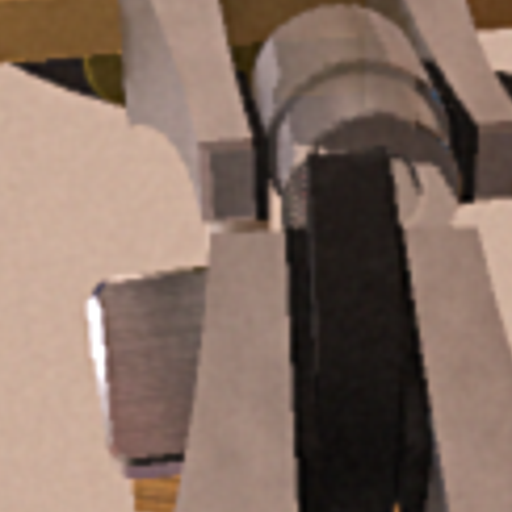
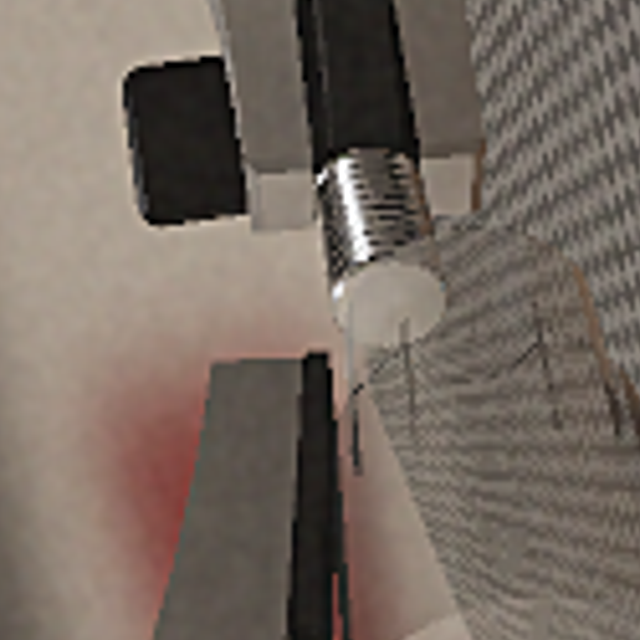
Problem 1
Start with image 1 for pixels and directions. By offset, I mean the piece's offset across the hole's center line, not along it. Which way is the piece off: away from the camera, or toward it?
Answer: toward

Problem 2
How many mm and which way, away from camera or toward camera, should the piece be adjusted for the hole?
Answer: 6.1 mm away from the camera.

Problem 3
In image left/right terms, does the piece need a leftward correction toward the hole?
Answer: No

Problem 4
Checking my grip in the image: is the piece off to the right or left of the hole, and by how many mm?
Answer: Left, 4.1 mm

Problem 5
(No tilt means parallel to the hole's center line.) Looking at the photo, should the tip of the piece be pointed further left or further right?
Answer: It should be pointed further left.
